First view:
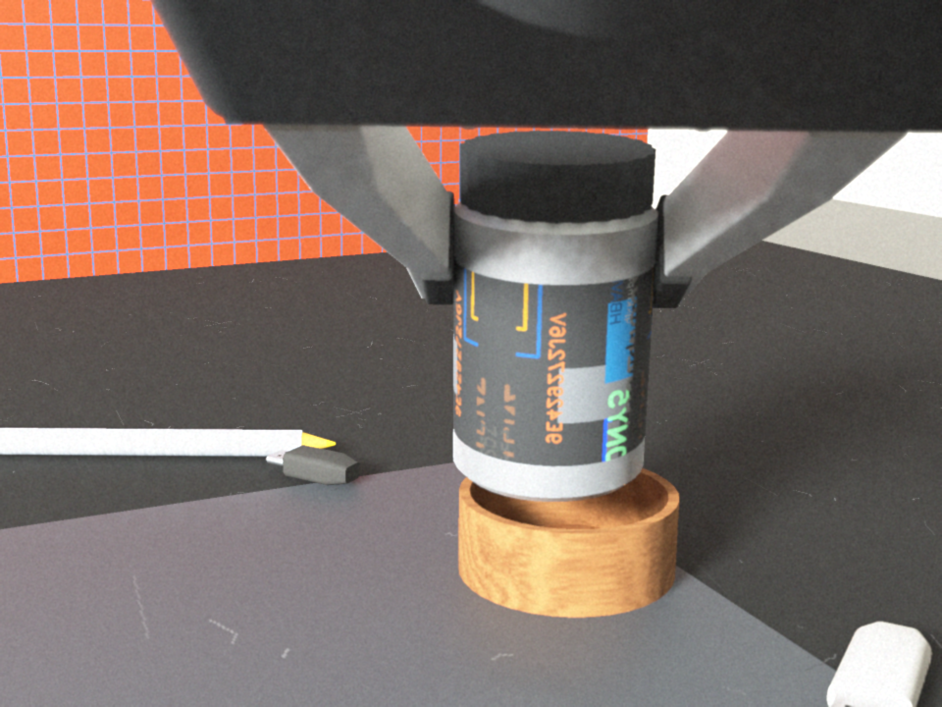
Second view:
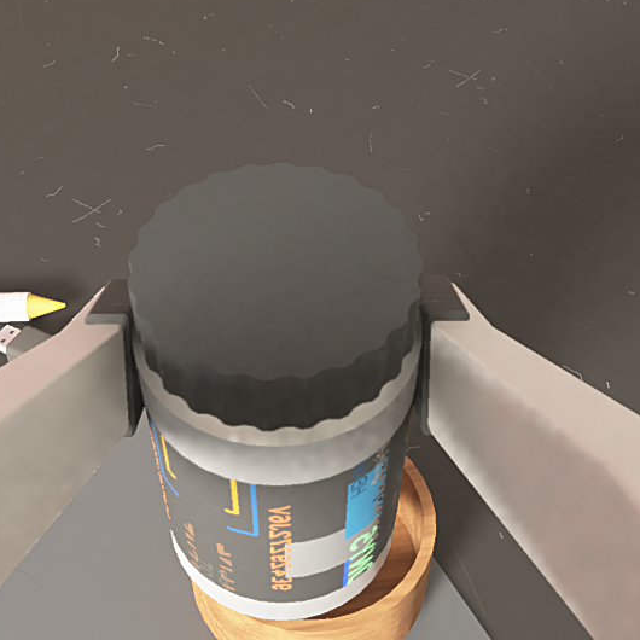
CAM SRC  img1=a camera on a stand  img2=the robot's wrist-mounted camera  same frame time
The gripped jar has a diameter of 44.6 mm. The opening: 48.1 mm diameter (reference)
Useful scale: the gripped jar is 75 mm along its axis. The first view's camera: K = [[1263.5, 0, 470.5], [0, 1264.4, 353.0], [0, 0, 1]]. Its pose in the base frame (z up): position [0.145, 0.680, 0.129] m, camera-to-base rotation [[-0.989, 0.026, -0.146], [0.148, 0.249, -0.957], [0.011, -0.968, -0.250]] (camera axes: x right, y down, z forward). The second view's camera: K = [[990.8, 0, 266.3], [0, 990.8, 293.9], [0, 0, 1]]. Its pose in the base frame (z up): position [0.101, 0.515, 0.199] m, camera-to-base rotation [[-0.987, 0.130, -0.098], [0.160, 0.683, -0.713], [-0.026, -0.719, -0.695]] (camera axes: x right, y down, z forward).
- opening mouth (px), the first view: (568, 491)
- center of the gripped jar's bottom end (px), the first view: (547, 463)
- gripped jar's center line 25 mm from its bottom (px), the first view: (550, 364)
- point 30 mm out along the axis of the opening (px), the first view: (572, 371)
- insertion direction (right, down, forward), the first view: [-0.01, 0.97, 0.25]
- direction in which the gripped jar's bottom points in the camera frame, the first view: [-0.01, 0.94, 0.33]
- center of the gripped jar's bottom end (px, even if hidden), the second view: (282, 516)
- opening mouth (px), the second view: (309, 514)
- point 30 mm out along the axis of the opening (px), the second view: (310, 425)
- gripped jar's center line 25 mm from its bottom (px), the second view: (280, 449)
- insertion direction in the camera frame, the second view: [0.03, 0.72, 0.69]
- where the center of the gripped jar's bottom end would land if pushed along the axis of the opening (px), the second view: (283, 541)
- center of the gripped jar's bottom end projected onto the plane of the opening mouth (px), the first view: (546, 500)
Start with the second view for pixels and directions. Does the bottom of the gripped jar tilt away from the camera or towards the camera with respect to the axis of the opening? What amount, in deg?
5° away
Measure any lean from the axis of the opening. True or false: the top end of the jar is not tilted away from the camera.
True
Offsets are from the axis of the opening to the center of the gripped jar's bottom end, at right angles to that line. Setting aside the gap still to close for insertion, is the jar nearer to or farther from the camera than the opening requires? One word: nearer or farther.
nearer
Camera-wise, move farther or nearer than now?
Farther
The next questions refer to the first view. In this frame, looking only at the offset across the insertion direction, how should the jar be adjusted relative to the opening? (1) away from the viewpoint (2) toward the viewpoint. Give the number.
1
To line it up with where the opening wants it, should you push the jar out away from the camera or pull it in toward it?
Push out
